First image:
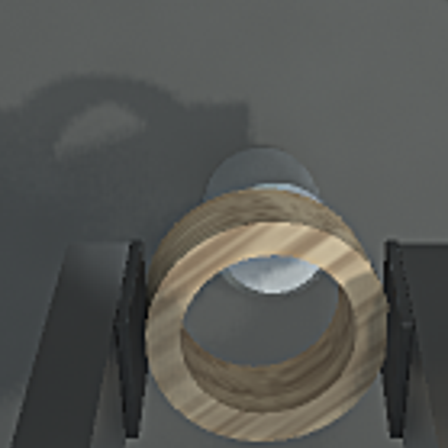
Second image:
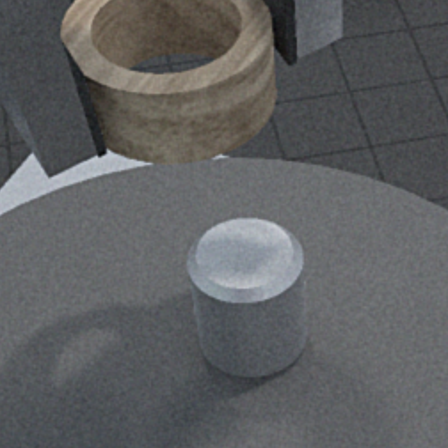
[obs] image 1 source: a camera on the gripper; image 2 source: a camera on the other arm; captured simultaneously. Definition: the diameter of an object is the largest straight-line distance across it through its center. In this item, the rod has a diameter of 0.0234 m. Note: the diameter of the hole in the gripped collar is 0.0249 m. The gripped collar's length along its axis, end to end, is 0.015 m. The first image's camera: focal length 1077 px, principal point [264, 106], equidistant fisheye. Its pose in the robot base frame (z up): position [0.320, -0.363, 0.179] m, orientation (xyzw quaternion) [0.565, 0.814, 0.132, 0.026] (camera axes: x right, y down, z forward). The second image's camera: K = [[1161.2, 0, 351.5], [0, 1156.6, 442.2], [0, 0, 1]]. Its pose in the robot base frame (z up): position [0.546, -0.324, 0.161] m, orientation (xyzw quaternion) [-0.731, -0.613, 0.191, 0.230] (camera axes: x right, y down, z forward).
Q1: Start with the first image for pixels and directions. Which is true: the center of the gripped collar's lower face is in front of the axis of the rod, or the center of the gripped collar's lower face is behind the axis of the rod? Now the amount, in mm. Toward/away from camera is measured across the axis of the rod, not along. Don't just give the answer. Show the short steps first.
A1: The first image: leading end at [258, 294], rod at [274, 245]
The second image: leading end at [177, 98], rod at [244, 252]
Let g be the gap along the axis, d the offset away from the first image's camera, and s the offset to the right in the first image
s ≈ -4.9 mm
In the first image it looks 6.4 mm out along the axis: 0.38 g + 0.92 d + 0.03 s = 6.4
In the second image it looks 27.6 mm out along the axis: 0.7 g - 0.56 d + 0.45 s = 27.6
Solving: g = 36.3 mm, d = -7.9 mm
=> In front, 7.9 mm
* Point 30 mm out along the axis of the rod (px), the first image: [296, 314]
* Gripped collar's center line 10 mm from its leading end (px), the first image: [265, 323]
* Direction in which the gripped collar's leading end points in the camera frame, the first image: [-0.11, -0.24, 0.96]
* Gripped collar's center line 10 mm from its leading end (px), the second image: [170, 49]
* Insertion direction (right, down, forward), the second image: [0.00, 0.57, 0.82]
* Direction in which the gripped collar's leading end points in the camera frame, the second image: [0.00, 0.57, 0.82]
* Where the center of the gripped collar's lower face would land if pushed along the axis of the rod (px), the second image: [199, 245]
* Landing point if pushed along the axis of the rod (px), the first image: [238, 214]
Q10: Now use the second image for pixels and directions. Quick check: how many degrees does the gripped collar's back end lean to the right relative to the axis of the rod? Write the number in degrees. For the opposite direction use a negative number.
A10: 0
